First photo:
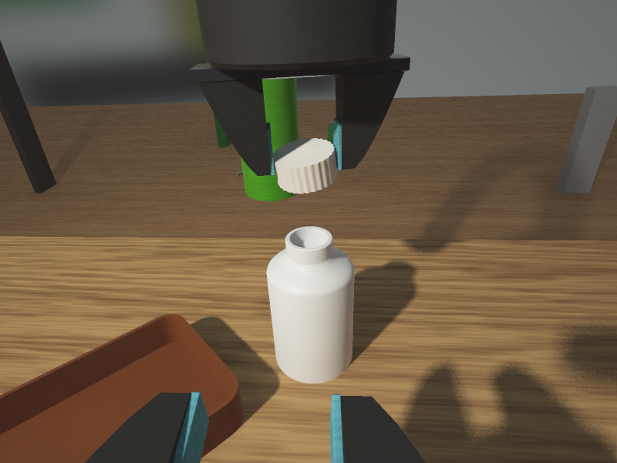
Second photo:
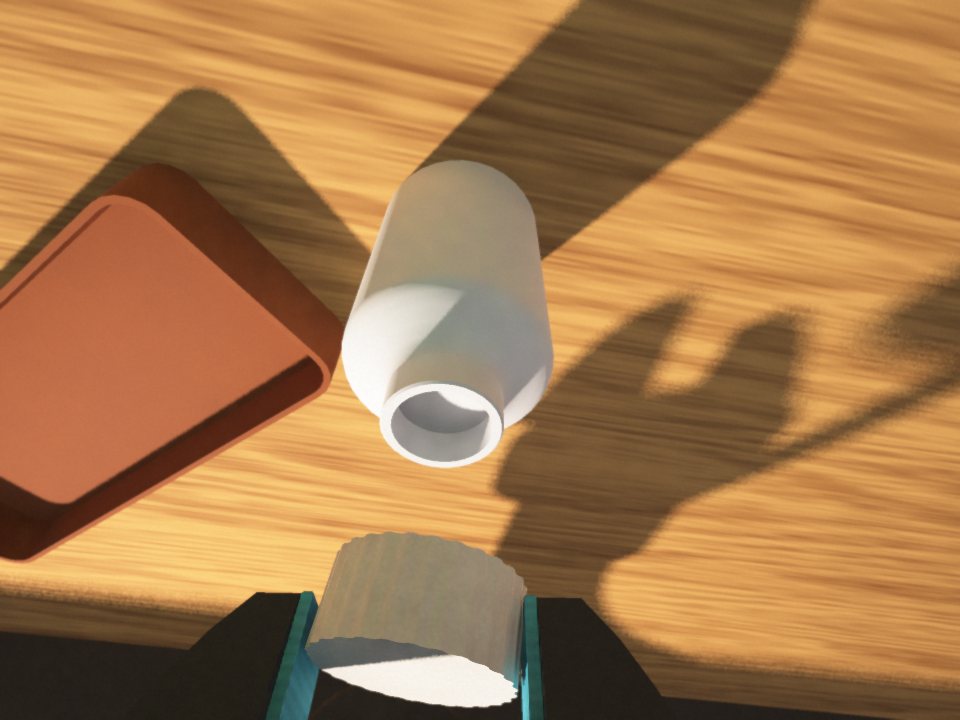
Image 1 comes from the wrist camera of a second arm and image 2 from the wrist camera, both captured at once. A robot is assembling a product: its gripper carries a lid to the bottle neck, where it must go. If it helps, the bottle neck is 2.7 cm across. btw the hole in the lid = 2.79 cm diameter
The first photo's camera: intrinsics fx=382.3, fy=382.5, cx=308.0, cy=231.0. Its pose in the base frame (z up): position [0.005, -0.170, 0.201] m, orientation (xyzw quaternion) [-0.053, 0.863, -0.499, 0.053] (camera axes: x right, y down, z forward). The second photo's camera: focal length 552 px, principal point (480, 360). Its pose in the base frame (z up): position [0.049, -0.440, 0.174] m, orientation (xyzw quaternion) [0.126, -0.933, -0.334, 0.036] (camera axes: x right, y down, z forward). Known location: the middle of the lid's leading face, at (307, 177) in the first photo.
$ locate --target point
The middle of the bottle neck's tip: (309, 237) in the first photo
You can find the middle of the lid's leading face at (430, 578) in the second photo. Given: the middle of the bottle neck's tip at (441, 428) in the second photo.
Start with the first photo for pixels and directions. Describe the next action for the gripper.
Swing the lid's rear end 7° right and 8° farther from the camera, pivoting on its leading end. Move the lid 0.0006 m left and 0.0020 m closer to the camera. Then slide it straight on.
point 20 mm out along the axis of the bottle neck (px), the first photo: (307, 205)
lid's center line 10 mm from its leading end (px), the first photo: (304, 160)
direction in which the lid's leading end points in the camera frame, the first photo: [0.15, 0.78, 0.61]
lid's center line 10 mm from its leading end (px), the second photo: (417, 642)
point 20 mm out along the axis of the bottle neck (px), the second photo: (434, 505)
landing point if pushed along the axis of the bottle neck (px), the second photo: (445, 422)
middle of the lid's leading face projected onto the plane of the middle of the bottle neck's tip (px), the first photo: (309, 235)

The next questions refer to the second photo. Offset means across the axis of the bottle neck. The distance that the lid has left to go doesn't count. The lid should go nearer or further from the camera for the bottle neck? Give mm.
Further, 2.0 mm.

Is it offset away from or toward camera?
Toward
